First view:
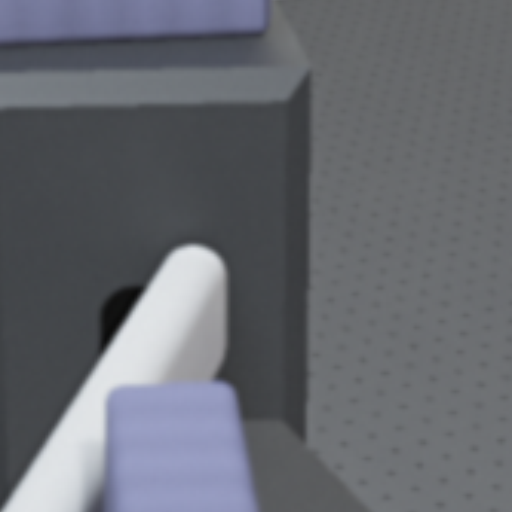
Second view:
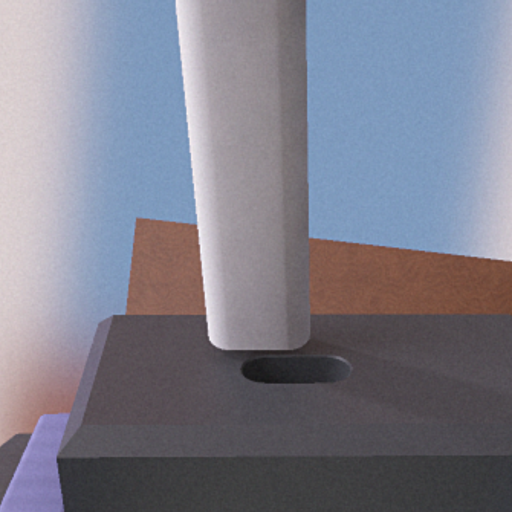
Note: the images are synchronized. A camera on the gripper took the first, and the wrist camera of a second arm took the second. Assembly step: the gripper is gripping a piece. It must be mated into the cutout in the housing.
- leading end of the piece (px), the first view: (193,312)
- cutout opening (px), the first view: (135,354)
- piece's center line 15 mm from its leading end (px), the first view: (137,410)
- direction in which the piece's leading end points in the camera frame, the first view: [0.20, -0.33, 0.92]
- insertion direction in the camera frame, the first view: [-0.05, -0.34, 0.94]
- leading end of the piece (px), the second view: (259,333)
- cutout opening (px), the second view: (296,368)
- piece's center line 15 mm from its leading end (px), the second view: (249,156)
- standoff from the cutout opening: 1 mm
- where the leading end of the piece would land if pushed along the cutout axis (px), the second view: (259,346)
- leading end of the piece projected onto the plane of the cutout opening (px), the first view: (192,306)
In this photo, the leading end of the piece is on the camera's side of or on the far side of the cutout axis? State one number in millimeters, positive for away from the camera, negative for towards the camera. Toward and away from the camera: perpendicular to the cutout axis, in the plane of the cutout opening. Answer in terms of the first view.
-2
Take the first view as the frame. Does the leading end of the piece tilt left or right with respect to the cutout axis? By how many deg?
14 degrees right
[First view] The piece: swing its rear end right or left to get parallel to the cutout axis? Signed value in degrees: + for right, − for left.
14
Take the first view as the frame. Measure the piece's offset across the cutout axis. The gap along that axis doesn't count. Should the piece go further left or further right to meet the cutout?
left
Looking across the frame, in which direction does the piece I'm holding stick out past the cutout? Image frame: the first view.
To the right.
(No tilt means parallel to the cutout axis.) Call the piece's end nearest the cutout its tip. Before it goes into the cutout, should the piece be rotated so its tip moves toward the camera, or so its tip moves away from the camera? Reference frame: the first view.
It should be rotated so its tip moves toward the camera.
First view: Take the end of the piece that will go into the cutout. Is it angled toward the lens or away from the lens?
Away from the lens
